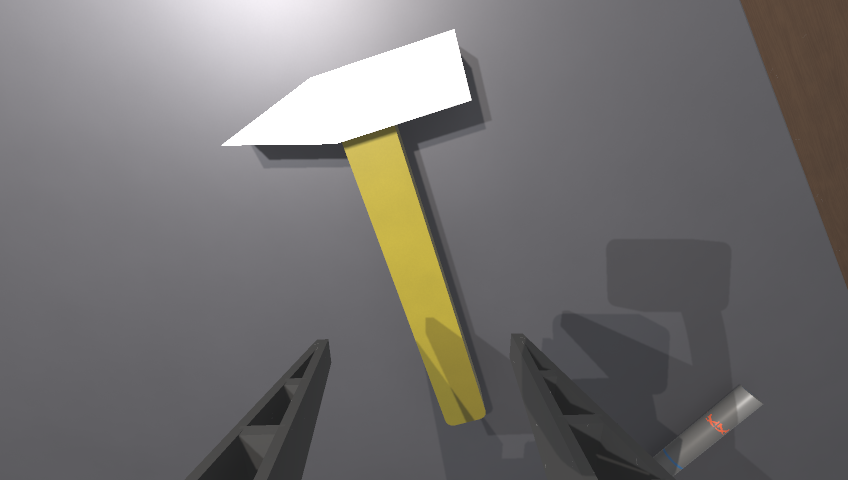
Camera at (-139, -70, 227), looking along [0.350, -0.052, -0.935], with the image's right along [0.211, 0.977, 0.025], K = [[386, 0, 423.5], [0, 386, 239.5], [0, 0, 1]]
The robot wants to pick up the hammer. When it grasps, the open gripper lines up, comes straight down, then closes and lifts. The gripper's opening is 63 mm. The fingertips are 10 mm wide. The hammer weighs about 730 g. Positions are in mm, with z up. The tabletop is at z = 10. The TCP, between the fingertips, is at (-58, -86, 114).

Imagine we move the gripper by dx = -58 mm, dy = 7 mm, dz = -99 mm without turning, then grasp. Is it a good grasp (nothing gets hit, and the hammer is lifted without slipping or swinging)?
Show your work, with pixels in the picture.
Open fingertips: (348, 144) and (466, 141)
Their height above the table: 6 mm
Way in: a finger hits the hammer at (331, 144).
Answer: No.

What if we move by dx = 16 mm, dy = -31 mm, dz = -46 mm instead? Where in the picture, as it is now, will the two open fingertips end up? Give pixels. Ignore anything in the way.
(297, 329) and (428, 325)

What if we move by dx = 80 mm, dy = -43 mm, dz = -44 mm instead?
(314, 436) and (432, 432)

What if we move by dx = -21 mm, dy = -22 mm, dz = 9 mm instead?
(233, 327) and (436, 321)
